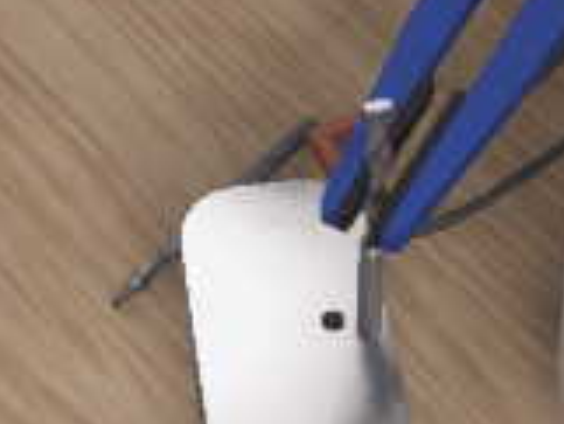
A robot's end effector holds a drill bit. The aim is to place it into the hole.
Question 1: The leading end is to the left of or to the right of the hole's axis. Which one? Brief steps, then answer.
Leading end at (368, 333), hole at (332, 321)
Gap along the axis ≈ 0.2 mm
Pushed straight in, it lands at (368, 334)
Its miss has a component of 36.7 px to the right
Scale that way ≈ 5.7 px/mm
Offset = 36.7 / 5.7 = 6.4 mm
Final answer: Right

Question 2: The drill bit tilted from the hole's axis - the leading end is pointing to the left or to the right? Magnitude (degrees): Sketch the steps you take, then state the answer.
Leading end at (368, 333)
50 mm back along its center line: (376, 151)
If it were straight, that would be at (388, 151)
The difference has a component of 11.8 px to the left
At about 6.75 px/mm, that's 11.8 / 6.75 = 1.7 mm
Its rear end leans asin(1.7 / 50) = 2° that way, so its leading end points to the right
Final answer: 2 deg right

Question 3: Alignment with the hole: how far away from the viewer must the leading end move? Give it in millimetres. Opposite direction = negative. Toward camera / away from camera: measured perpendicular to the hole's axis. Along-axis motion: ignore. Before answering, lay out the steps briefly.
Leading end at (368, 333), hole at (332, 321)
Gap along the axis ≈ 0.2 mm
Pushed straight in, it lands at (368, 334)
Its miss has a component of 10.3 px toward the viewer
Scale that way ≈ 4.78 px/mm
Offset = 10.3 / 4.78 = 2.2 mm
Final answer: +2.2
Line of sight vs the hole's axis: 33 deg
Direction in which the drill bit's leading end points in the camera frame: [0.01, 0.52, 0.86]
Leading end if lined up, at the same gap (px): (332, 320)
